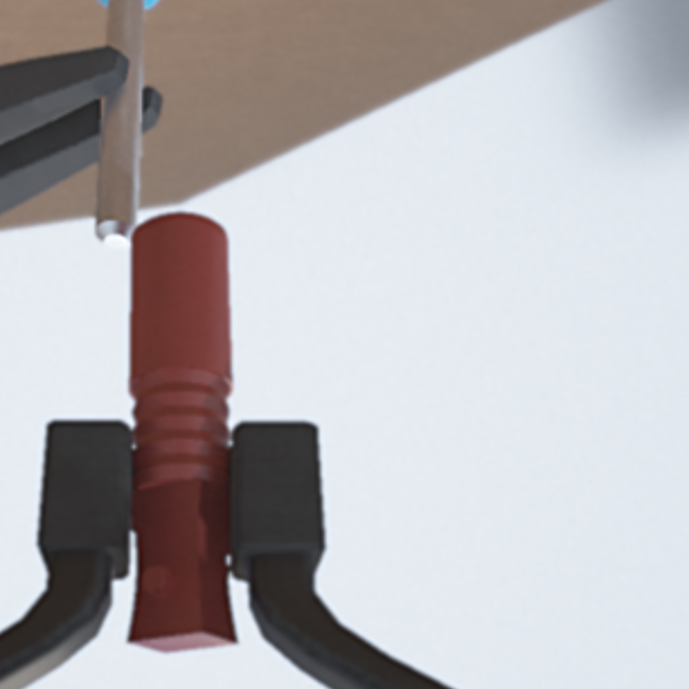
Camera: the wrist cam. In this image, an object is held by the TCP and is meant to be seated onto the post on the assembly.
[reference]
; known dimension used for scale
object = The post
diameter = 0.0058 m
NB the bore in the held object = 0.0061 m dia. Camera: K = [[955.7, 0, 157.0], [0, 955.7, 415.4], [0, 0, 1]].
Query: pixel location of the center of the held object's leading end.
(179, 239)
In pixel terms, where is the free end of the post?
(115, 241)
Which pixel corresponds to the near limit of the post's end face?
(115, 235)
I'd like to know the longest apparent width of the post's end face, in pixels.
23
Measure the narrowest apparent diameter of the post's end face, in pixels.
14
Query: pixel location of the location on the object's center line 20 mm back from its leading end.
(180, 383)
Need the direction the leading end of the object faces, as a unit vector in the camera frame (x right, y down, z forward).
[0.00, -0.91, 0.41]
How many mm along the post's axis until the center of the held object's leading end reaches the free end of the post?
4.8 mm
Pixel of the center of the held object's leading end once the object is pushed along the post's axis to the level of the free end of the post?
(179, 208)
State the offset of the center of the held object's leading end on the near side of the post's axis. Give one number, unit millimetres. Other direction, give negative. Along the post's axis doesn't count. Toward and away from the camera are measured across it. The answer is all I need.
+7.7
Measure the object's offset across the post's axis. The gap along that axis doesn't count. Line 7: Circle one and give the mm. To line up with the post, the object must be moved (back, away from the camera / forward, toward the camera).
Back, away from the camera, 7.7 mm
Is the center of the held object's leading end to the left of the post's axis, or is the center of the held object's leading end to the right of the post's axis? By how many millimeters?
8.2 mm right
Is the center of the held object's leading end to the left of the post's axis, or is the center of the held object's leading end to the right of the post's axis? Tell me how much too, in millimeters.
8.2 mm right
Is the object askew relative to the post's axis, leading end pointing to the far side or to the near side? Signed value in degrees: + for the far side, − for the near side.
-1
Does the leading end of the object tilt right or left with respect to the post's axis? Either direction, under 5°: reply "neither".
neither
